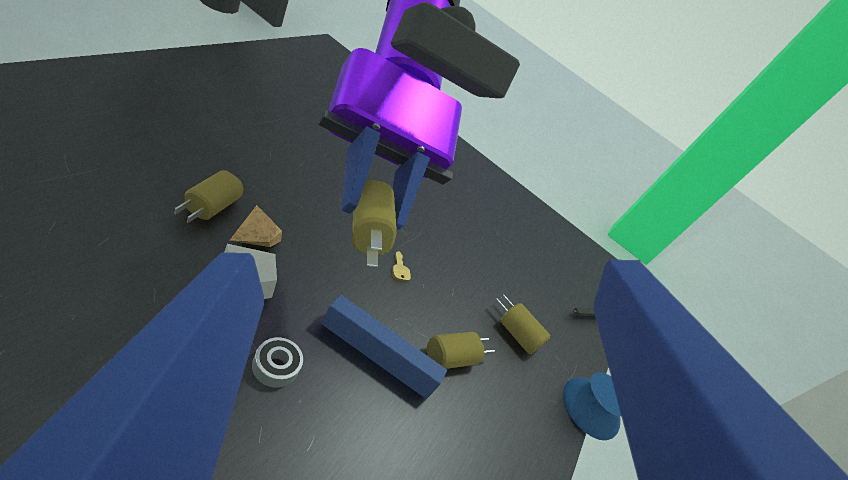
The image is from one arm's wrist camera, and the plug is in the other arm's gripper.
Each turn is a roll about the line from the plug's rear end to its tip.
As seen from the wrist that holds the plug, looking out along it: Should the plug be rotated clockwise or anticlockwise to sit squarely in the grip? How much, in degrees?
anticlockwise, 18.0 degrees
